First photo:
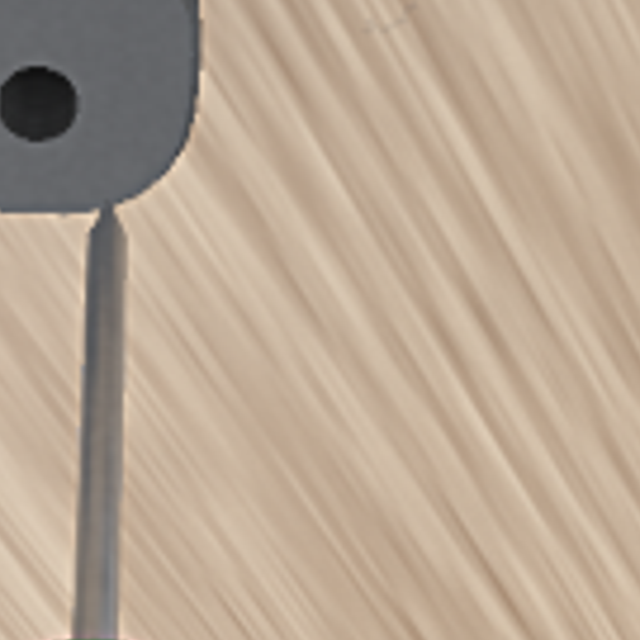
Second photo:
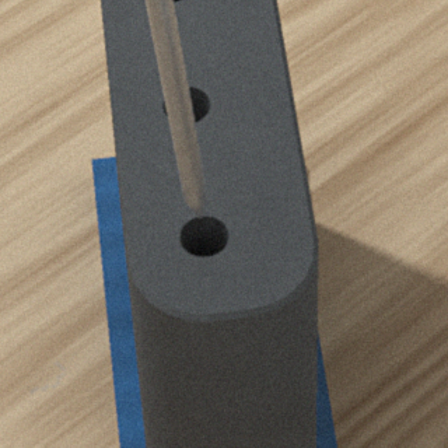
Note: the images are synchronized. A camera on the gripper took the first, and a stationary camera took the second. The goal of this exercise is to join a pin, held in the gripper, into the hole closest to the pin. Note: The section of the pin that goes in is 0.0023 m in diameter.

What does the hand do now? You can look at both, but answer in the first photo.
Swing the pin's tail end 4 degrees to the near side, pivoting on its tip. Shift the pin 4 mm left. Then guide it straight in.
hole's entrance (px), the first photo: [37, 104]
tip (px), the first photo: [108, 203]
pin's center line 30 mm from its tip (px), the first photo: [96, 578]
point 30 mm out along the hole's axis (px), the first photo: [25, 409]
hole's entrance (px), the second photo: [204, 236]
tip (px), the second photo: [199, 216]
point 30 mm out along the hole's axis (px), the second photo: [194, 43]
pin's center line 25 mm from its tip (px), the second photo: [168, 49]
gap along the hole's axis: 9 mm
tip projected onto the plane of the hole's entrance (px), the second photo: [202, 273]
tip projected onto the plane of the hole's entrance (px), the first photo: [108, 117]
